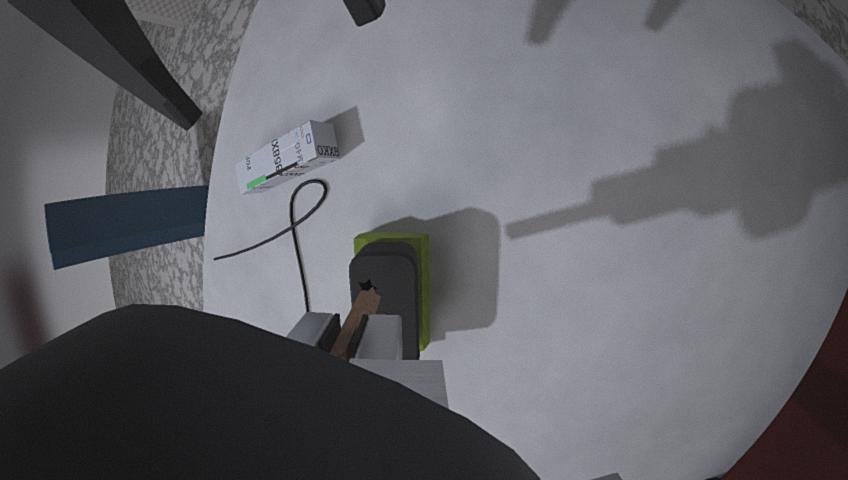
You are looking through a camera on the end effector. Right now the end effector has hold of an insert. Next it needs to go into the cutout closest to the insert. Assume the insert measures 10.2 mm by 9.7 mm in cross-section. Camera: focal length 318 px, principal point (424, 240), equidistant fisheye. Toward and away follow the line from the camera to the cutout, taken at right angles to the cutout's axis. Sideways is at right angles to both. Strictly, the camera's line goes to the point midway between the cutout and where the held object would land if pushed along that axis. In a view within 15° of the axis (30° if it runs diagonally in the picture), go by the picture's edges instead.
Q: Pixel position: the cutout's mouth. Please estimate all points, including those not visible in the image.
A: (367, 288)

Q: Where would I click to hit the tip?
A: (370, 295)

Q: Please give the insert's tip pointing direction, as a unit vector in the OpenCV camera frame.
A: [-0.02, -0.16, 0.99]

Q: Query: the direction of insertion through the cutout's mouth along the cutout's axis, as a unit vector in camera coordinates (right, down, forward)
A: [-0.02, -0.17, 0.98]

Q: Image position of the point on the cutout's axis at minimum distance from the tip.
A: (362, 297)

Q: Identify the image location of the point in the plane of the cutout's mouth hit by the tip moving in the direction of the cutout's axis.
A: (374, 287)

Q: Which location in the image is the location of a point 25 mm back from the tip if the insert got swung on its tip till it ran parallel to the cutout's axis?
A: (361, 316)

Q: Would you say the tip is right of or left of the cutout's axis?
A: Right

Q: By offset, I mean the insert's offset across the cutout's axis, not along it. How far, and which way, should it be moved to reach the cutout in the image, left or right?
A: 3.0 mm left

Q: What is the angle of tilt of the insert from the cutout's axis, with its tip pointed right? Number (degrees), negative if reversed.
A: 0

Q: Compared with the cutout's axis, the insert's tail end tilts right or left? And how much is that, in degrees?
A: 0°

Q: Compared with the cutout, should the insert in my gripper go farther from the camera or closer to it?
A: It should go farther from the camera.
